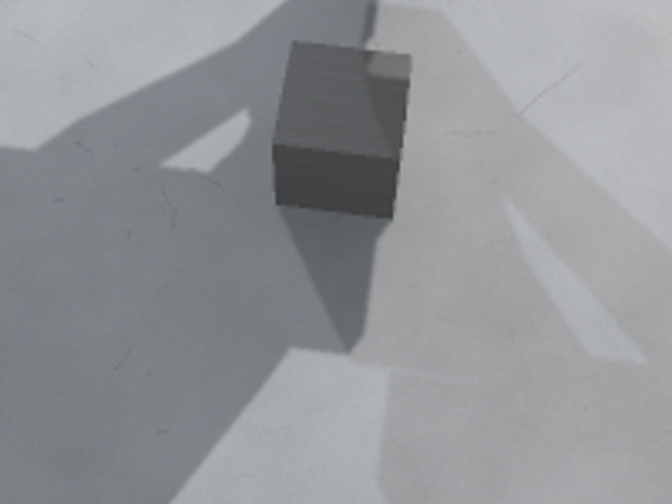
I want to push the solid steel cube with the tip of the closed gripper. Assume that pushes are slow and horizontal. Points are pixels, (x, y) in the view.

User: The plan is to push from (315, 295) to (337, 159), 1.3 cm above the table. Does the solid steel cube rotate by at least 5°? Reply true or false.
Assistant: false
